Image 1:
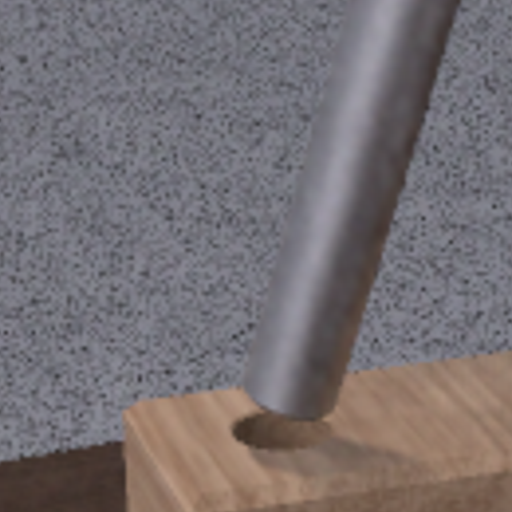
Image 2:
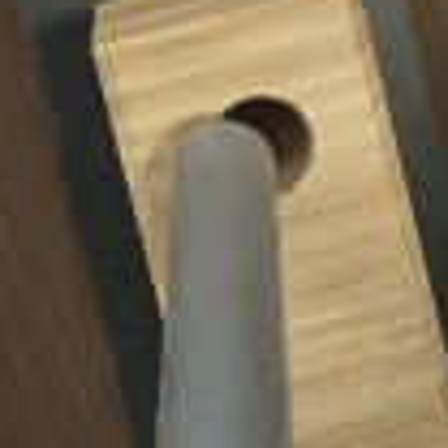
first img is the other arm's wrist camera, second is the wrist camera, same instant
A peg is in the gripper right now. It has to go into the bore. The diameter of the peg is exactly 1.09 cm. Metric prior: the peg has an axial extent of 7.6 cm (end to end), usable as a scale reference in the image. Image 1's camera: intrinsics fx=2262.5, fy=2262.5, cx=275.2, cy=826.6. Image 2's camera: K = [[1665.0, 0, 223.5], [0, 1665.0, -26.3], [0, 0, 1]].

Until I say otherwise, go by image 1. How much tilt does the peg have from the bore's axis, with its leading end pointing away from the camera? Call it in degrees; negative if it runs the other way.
3
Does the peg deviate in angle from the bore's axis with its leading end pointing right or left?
Left
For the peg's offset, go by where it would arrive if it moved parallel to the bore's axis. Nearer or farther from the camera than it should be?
nearer
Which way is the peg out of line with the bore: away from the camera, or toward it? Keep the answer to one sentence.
It is out of line toward the camera.
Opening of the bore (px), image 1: (282, 428)
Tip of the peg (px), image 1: (286, 402)
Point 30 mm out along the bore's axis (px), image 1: (279, 170)
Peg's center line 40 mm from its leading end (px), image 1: (387, 56)
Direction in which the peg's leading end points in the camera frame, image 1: [-0.26, 0.77, 0.58]
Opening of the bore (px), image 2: (261, 149)
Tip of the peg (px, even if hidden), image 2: (224, 161)
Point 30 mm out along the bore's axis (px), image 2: (290, 217)
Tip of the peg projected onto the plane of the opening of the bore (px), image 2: (220, 151)
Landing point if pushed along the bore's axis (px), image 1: (286, 444)
